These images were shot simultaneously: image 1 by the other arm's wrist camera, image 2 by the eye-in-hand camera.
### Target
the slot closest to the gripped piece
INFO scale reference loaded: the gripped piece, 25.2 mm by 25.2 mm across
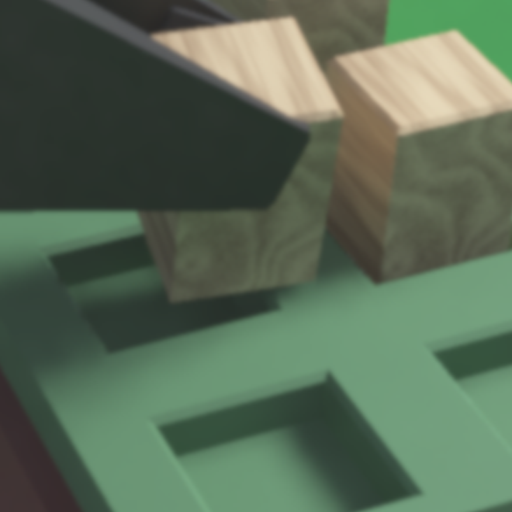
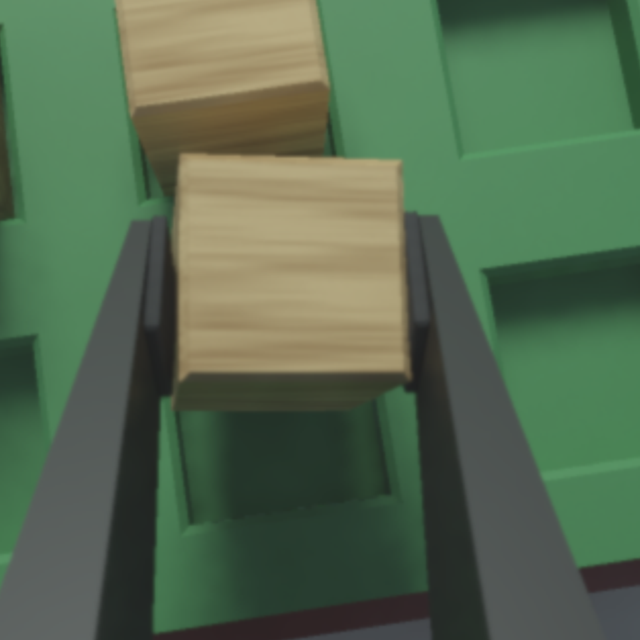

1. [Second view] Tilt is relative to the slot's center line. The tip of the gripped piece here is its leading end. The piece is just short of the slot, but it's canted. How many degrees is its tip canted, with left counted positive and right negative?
+8°
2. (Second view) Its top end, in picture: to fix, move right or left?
left
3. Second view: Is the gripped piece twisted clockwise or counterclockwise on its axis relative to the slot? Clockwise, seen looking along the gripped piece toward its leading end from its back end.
Clockwise
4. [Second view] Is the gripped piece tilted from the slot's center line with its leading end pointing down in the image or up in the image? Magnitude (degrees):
1° down
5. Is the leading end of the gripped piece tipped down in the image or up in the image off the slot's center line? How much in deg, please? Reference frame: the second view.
1° down
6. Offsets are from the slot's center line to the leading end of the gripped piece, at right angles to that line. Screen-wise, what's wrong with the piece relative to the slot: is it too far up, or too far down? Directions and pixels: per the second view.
It's too far up on the screen.
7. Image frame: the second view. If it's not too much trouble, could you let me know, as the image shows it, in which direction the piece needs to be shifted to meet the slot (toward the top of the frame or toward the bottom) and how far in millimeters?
Toward the bottom of the frame, 12 mm
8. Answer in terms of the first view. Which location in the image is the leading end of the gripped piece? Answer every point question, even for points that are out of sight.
[221, 244]
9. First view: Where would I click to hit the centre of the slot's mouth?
[157, 278]
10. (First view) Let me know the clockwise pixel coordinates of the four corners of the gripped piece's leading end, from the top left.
[138, 209], [266, 190], [306, 281], [174, 301]
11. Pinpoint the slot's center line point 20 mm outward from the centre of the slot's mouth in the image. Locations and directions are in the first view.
[159, 179]
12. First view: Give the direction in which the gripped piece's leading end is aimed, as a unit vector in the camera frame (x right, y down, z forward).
[-0.03, 0.63, 0.78]
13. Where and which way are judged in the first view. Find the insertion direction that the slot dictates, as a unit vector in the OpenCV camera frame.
[0.01, 0.72, 0.69]
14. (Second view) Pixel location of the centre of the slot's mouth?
[275, 408]
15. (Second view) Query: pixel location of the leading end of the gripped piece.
[259, 323]
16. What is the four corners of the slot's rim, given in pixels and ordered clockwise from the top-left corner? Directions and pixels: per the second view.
[161, 323], [359, 294], [392, 495], [188, 526]
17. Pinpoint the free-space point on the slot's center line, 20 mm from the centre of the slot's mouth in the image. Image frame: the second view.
[273, 396]
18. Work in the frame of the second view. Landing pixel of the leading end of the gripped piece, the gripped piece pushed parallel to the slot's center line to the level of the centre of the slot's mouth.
[260, 327]
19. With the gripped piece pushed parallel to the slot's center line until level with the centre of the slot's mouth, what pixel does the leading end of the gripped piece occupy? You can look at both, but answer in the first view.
[220, 260]
